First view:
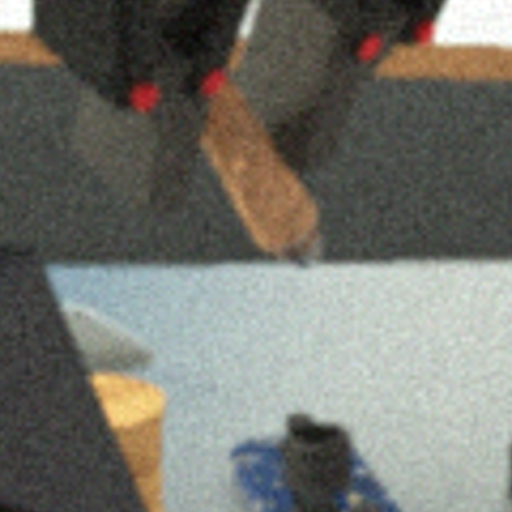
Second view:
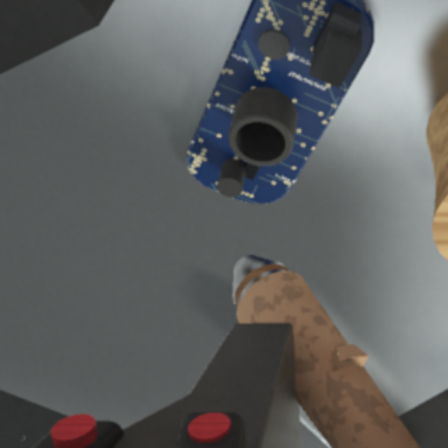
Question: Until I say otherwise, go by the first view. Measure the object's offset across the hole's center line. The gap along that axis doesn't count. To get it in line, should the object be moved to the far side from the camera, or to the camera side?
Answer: To the far side from the camera, 2.1 mm.
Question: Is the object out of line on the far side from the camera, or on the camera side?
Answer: On the camera side, 2.1 mm.
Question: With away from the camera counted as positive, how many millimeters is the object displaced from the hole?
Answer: -2.1 mm
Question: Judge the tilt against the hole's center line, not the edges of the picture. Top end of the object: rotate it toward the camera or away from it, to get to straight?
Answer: Away
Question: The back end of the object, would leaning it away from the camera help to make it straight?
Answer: Yes
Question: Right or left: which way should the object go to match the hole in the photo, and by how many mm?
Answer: Right, 1.6 mm
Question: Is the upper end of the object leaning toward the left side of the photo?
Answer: Yes
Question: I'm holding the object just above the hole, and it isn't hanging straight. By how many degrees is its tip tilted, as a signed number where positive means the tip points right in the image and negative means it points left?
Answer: 24°
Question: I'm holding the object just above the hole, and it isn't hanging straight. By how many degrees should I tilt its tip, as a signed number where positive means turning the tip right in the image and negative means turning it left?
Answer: -24°
